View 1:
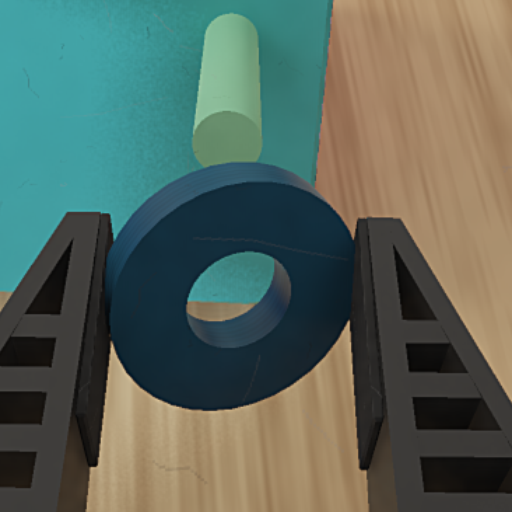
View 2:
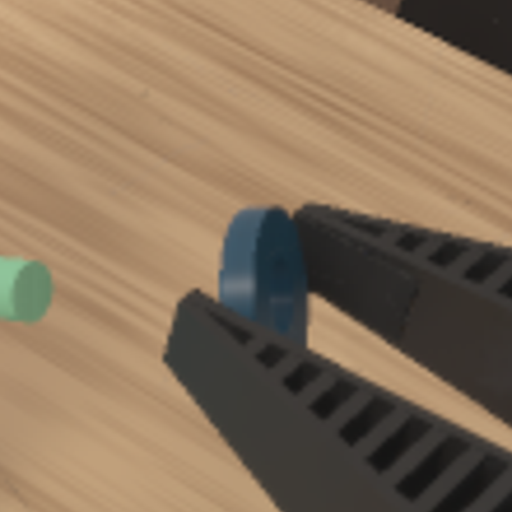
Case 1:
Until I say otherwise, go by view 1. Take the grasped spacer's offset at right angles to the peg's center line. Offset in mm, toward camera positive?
3 mm
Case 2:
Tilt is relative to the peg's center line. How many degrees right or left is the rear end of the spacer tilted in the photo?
18.7° right.
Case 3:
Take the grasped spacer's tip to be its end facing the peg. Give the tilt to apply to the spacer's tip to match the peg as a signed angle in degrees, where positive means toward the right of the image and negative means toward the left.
+18.7°
